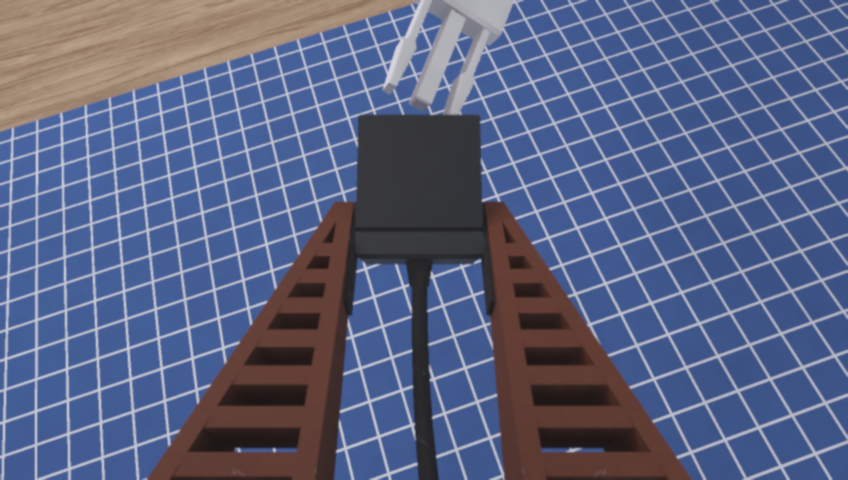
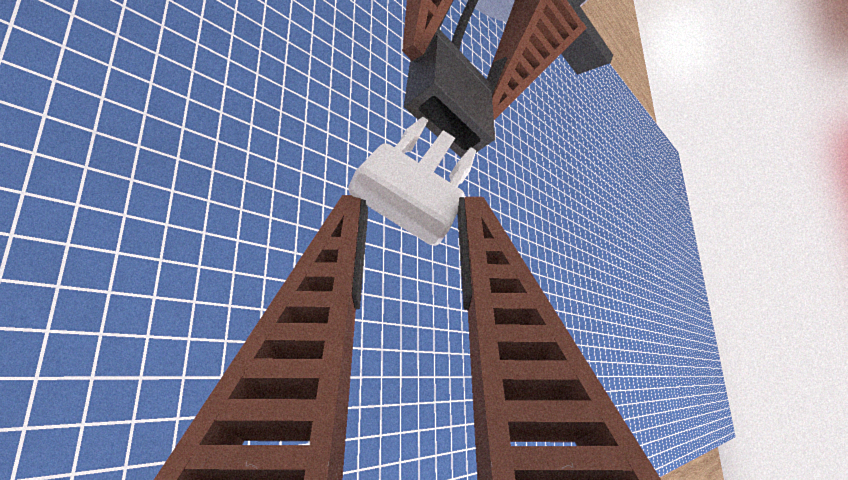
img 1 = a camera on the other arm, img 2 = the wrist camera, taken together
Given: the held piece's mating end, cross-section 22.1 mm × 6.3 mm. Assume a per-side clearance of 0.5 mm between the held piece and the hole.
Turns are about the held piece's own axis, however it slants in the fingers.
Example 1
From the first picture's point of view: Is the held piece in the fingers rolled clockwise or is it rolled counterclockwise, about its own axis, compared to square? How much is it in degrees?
Counterclockwise, 26°
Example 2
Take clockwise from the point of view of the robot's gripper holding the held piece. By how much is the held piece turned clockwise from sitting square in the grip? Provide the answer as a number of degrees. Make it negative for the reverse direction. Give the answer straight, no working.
26
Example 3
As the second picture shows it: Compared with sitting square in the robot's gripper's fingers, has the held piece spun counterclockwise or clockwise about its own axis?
Clockwise
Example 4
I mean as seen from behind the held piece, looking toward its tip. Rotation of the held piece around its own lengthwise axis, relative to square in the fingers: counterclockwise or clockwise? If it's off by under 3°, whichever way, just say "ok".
Clockwise
